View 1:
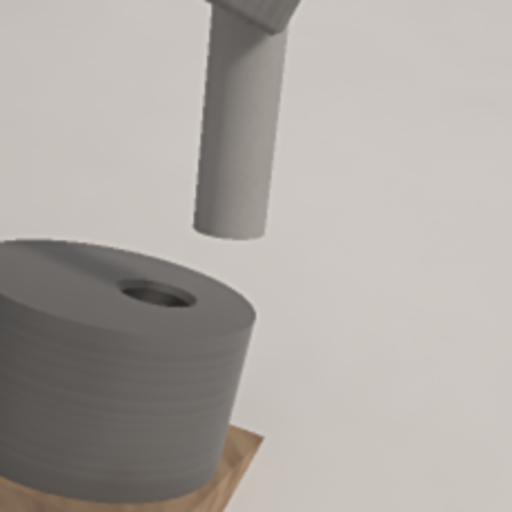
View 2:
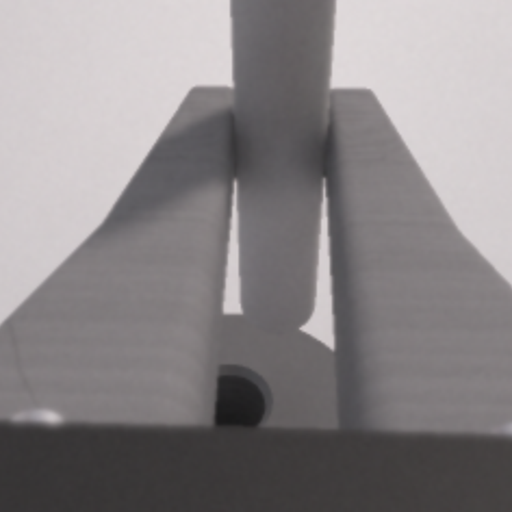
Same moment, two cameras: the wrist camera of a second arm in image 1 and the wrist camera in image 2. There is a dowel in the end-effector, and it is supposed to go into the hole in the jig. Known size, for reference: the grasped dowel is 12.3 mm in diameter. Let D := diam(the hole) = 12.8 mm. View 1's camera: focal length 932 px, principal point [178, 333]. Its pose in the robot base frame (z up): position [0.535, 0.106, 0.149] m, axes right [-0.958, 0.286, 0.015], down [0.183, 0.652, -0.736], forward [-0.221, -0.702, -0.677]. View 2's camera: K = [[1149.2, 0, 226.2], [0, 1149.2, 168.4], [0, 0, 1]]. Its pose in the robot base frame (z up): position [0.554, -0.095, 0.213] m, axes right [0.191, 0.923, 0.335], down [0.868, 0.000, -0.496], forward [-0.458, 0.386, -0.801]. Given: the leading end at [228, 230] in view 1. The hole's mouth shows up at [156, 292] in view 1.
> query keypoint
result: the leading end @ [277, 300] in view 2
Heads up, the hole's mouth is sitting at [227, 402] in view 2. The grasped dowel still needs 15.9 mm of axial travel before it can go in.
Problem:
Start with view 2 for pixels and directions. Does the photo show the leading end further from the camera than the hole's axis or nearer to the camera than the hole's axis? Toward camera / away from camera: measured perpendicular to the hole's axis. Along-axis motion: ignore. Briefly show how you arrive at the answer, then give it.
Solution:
View 2: leading end at [277, 300], hole at [227, 402]
View 1: leading end at [228, 230], hole at [156, 292]
Let g be the gap along the axis, d the offset away from view 2's camera, and s the offset to the right in view 2
s ≈ 9.6 mm
In view 2 it looks 15.3 mm out along the axis: 0.56 g + 0.83 d - 0.04 s = 15.3
In view 1 it looks 13.1 mm out along the axis: 0.96 g + 0.05 d - 0.27 s = 13.1
Solving: g = 15.9 mm, d = 8.2 mm
=> Further
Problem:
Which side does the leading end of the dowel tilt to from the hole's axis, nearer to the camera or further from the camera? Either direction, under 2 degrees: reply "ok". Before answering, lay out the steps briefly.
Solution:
Leading end at [277, 300]
50 mm back along its center line: [281, 100]
If it were straight, that would be at [267, 63]
The difference has a component of 34.9 px nearer to the camera
At about 5.02 px/mm, that's 34.9 / 5.02 = 7.0 mm
Its back end leans asin(7.0 / 50) = 8° that way, so its leading end points further from the camera
=> Further
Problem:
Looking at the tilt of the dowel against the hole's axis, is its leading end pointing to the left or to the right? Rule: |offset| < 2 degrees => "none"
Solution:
none
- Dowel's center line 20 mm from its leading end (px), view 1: [240, 110]
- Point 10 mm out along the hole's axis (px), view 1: [167, 240]
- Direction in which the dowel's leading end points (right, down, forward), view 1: [-0.08, 0.93, 0.36]
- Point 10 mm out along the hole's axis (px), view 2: [223, 367]
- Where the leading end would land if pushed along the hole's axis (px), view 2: [280, 358]
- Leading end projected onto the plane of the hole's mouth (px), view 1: [208, 316]
